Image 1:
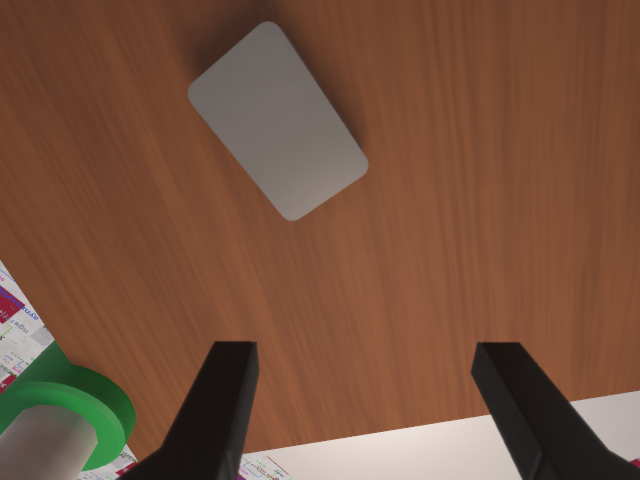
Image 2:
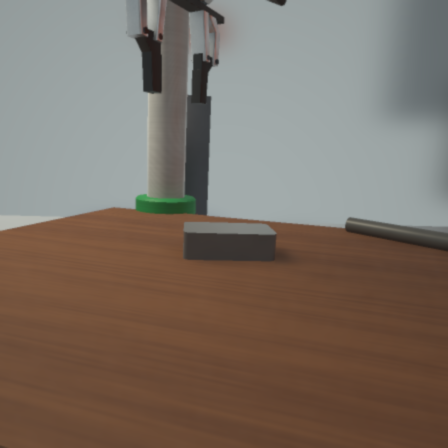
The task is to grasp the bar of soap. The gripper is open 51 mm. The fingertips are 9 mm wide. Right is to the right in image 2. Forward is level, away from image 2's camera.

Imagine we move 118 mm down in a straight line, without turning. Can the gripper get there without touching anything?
No.
